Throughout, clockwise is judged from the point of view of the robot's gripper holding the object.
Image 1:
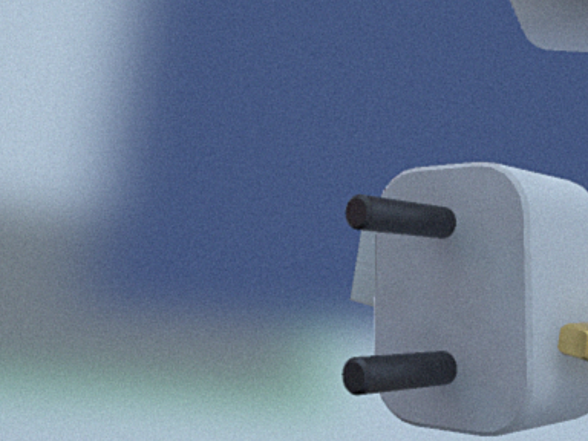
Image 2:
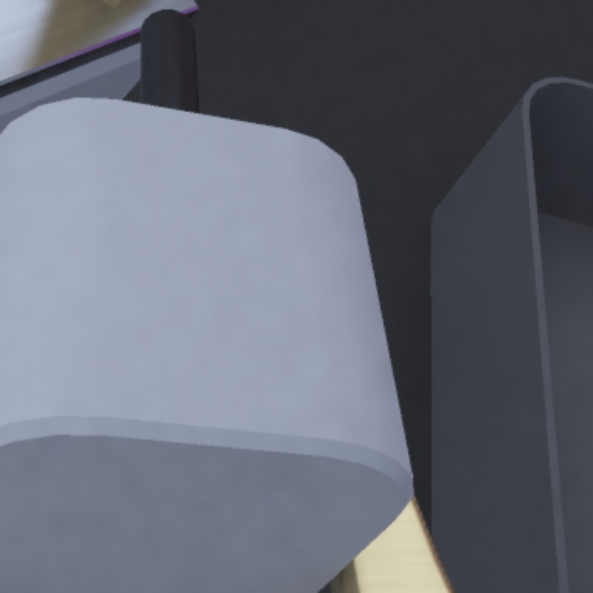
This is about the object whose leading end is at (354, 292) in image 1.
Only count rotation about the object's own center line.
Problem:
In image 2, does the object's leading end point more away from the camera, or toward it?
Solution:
Away
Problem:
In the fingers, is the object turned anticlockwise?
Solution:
No
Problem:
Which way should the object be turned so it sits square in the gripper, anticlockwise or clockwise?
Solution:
Anticlockwise
